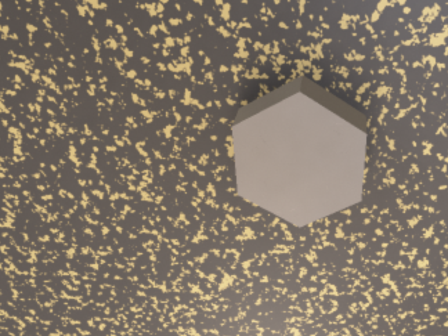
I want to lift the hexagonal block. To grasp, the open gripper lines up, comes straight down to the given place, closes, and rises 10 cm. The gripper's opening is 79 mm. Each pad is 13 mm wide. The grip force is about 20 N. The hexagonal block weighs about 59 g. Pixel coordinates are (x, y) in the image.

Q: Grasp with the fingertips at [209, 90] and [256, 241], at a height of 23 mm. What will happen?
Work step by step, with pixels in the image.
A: Way in: clear.
Between the pads: nothing. They close 2 mm short of it.
Answer: The fingers miss it, and close on air.
